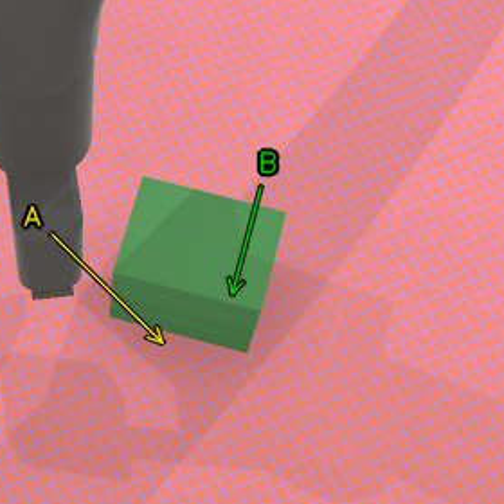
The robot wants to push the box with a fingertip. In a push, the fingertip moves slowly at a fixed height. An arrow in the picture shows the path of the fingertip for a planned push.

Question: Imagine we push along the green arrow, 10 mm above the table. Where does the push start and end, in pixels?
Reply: From (261, 186) to (232, 293)

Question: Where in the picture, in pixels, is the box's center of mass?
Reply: (195, 265)

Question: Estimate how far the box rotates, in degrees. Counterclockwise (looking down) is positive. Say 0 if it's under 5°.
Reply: -54
